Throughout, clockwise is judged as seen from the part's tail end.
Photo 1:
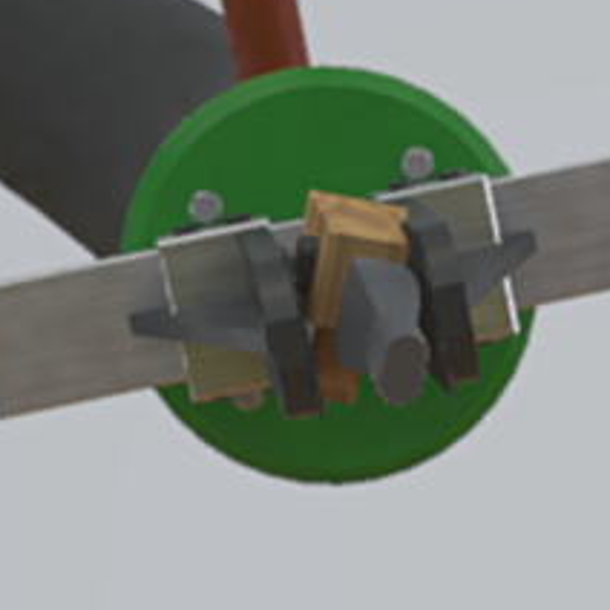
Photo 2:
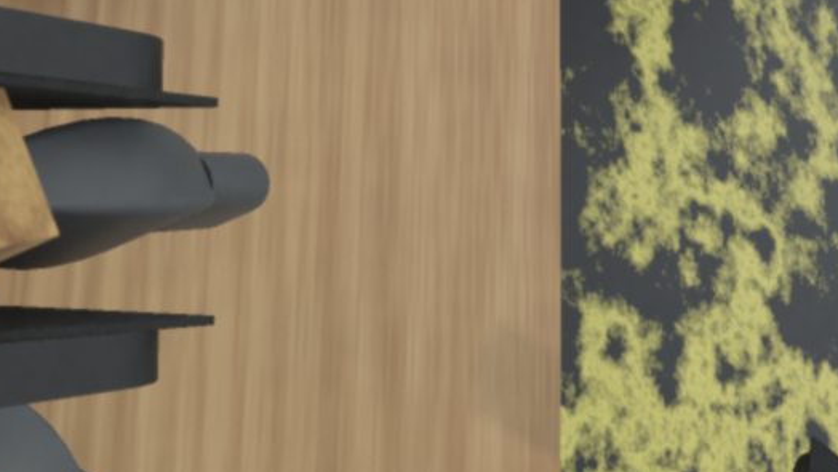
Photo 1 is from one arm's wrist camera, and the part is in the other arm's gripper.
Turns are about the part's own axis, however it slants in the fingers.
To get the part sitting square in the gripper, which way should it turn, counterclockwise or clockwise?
Clockwise
